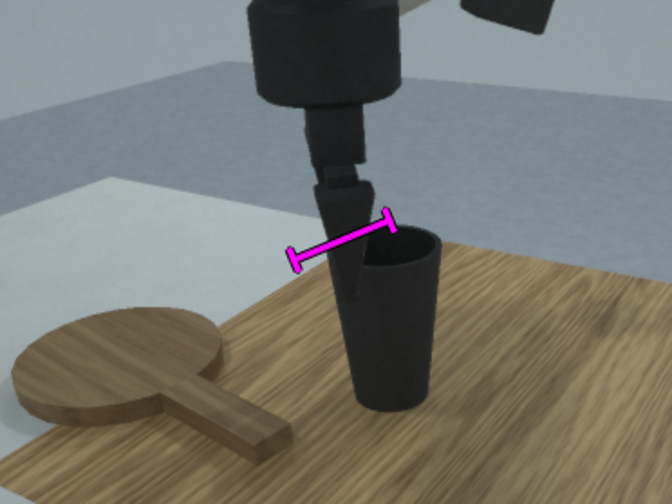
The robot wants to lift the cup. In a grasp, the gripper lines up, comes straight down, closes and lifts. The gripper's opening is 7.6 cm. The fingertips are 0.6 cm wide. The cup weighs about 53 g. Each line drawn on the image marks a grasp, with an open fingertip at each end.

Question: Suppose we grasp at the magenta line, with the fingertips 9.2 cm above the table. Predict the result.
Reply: It slips out as the fingers close.
